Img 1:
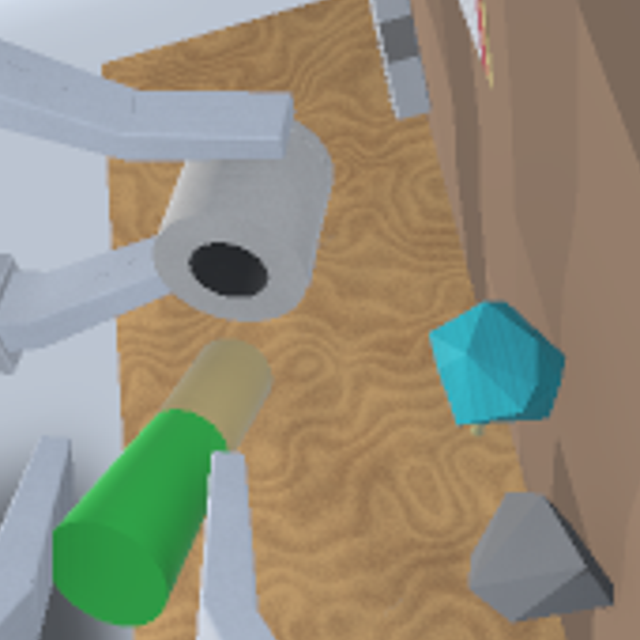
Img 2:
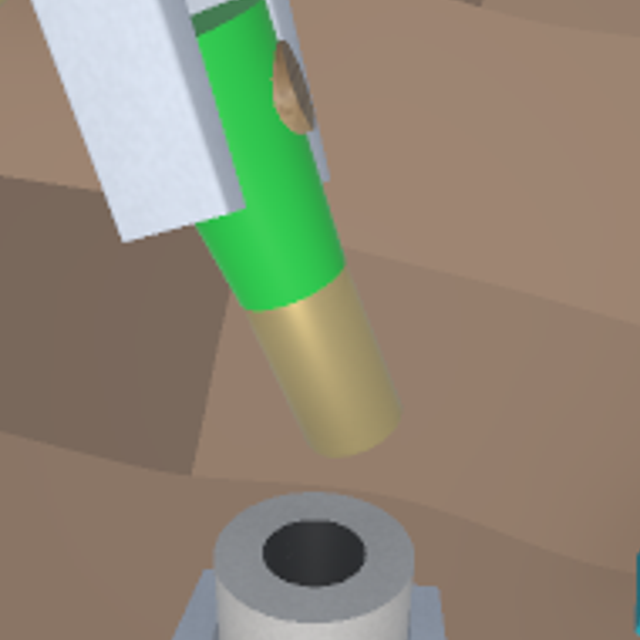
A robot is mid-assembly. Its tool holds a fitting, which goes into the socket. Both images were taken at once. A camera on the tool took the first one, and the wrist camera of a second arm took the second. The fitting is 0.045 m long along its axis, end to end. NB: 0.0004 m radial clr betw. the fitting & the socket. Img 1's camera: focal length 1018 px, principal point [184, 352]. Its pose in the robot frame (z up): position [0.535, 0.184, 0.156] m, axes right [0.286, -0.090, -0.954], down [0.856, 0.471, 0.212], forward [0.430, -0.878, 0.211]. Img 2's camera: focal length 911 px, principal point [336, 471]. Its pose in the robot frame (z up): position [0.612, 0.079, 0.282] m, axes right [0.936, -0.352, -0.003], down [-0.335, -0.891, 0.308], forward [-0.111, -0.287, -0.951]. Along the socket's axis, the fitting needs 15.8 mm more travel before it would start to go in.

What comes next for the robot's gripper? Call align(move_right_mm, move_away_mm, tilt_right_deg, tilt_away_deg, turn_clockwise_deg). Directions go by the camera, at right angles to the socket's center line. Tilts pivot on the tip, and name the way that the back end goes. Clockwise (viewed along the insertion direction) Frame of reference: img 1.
align(-5.4, -2.3, 10, 19, 0)
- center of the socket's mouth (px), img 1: [228, 271]
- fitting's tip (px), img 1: [235, 371]
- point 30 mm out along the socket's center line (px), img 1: [177, 433]
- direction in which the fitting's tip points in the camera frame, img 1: [0.37, -0.50, 0.78]
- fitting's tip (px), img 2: [355, 426]
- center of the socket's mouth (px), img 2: [314, 551]
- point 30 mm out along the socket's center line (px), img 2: [317, 328]
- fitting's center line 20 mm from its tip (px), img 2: [289, 274]
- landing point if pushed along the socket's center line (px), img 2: [351, 532]
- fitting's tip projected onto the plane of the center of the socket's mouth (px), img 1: [259, 290]
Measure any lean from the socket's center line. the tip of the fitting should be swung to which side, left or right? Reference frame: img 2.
left
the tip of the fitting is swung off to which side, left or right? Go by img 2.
right
